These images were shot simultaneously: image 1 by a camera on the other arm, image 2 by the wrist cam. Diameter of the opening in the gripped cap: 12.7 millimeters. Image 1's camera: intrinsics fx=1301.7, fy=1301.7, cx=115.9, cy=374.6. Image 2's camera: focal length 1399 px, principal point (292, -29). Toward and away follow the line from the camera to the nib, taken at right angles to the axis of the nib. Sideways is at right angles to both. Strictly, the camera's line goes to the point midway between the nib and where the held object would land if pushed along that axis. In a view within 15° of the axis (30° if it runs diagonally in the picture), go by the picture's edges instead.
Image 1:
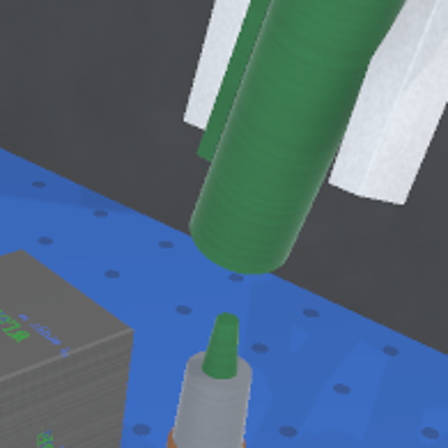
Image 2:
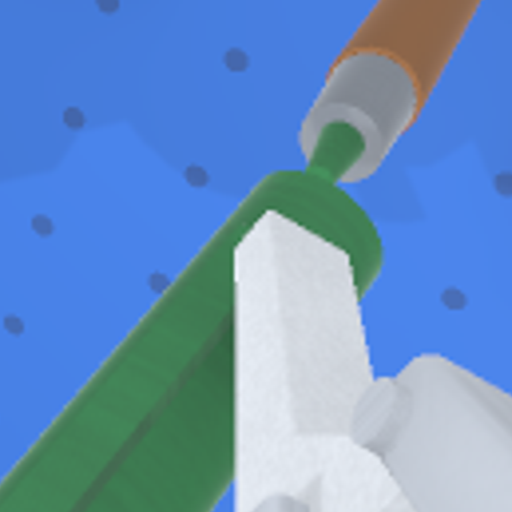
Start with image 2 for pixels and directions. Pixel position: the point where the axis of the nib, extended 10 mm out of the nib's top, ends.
(291, 221)
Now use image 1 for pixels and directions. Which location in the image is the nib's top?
(227, 318)
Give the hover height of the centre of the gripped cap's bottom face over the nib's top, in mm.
12.5 mm
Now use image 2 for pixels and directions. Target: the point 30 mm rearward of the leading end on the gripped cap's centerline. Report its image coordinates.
(157, 434)
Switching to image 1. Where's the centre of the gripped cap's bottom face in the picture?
(239, 237)
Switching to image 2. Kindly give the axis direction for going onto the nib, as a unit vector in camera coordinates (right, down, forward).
[0.31, -0.33, 0.89]
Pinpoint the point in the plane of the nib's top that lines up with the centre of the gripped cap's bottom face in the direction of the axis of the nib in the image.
(349, 175)
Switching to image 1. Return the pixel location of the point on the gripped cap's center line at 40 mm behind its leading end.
(327, 25)
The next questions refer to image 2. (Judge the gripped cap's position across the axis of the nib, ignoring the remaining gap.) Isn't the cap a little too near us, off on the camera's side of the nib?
Yes
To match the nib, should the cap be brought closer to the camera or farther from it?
Farther
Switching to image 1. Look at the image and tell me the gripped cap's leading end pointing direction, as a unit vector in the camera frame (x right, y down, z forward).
[-0.21, 0.61, 0.76]
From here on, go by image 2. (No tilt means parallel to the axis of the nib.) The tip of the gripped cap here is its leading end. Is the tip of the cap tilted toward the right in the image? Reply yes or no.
yes
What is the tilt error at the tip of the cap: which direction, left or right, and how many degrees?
Right, 5°
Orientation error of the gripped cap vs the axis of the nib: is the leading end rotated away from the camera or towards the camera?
towards
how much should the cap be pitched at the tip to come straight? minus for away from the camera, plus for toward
-17°
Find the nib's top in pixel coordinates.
(318, 179)
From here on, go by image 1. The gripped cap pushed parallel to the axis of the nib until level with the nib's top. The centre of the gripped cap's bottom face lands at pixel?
(228, 305)
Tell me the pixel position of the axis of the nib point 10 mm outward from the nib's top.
(237, 263)
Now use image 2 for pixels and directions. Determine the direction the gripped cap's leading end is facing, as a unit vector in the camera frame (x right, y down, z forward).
[0.50, -0.49, 0.71]
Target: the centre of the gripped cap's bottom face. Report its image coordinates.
(317, 229)
